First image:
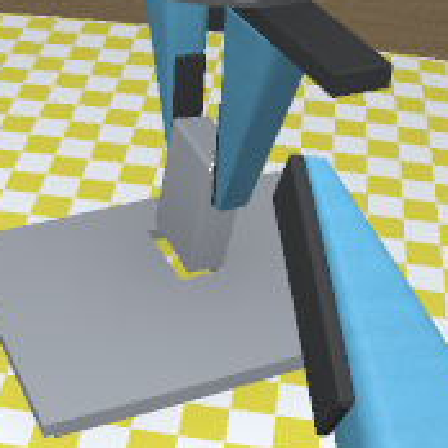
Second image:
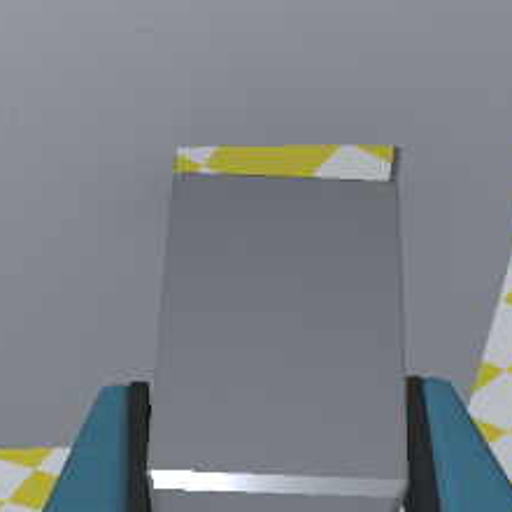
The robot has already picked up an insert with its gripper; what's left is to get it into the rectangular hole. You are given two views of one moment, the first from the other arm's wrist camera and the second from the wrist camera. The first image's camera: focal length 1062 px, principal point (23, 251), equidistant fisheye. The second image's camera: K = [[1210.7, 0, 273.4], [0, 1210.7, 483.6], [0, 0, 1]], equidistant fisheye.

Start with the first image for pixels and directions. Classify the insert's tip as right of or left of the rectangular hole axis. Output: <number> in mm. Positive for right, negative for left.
1.4
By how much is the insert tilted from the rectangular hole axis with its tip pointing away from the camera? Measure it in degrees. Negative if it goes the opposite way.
1
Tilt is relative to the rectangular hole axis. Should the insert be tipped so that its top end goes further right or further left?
left
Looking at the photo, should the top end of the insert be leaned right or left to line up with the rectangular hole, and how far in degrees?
Left, 6°
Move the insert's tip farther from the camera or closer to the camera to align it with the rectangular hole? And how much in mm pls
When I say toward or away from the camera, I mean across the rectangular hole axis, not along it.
Closer, 0.4 mm
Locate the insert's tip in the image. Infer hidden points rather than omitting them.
(187, 246)
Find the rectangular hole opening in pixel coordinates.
(182, 250)
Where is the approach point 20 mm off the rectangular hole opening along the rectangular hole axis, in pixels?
(186, 193)
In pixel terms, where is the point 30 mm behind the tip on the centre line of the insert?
(205, 161)
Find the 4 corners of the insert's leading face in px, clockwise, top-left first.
(157, 225), (187, 220), (219, 268), (188, 273)
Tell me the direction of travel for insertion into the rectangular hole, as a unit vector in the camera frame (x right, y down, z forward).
[0.03, 0.79, 0.61]
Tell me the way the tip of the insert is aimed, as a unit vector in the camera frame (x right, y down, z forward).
[-0.07, 0.76, 0.64]
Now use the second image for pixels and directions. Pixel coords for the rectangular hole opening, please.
(286, 184)
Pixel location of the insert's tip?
(284, 202)
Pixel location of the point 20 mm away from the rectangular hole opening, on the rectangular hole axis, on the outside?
(297, 327)
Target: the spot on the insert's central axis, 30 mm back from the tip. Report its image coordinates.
(277, 443)
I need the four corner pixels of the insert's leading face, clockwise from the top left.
(181, 169), (390, 178), (380, 234), (183, 226)
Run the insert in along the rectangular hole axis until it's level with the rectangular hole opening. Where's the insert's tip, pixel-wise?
(283, 194)
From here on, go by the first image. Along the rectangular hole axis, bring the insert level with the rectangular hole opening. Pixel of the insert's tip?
(187, 249)
